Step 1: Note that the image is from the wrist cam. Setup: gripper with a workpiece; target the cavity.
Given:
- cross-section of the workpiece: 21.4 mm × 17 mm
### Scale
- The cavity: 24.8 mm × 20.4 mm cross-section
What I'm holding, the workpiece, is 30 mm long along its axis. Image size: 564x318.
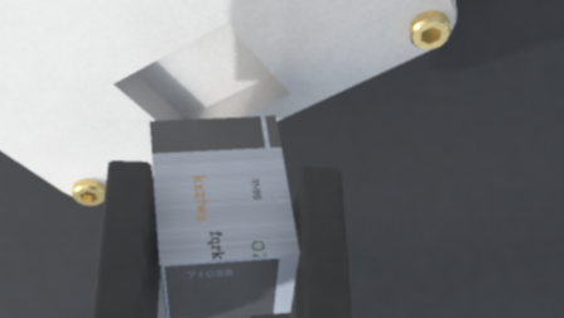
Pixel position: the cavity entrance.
x=203, y=89

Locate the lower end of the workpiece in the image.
x=213, y=151

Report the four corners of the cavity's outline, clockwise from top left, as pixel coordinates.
x=112, y=84, x=226, y=22, x=291, y=94, x=184, y=145

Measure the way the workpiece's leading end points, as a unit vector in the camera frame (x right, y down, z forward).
[-0.14, -0.87, 0.48]

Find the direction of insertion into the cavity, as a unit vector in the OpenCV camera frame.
[-0.06, -0.90, 0.44]

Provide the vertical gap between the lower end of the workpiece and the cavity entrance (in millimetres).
11.6

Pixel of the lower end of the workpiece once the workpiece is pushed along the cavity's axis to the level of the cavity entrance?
x=212, y=101

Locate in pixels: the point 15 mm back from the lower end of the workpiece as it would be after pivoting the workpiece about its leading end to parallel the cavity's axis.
x=214, y=221

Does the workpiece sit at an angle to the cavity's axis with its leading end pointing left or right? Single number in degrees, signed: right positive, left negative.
-4

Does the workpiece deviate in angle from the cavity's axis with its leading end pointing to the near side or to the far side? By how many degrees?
4° to the far side

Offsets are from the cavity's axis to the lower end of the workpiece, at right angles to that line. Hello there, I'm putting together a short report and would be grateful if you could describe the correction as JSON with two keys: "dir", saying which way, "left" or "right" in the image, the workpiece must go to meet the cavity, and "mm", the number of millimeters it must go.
{"dir": "left", "mm": 1.6}

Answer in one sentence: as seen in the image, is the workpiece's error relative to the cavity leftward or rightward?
Its error is rightward.

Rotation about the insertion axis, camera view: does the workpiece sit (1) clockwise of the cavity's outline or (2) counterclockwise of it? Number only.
1

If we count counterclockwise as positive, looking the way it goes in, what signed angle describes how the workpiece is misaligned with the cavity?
-36°

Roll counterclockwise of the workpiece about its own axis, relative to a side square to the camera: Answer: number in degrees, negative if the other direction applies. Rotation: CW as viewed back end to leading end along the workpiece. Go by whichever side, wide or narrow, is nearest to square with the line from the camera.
-4

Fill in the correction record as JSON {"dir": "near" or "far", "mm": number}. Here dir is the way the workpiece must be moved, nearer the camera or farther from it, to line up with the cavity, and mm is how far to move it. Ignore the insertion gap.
{"dir": "near", "mm": 3.2}

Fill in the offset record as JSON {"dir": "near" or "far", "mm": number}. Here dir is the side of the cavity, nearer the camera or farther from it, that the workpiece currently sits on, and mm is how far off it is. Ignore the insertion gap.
{"dir": "far", "mm": 3.2}
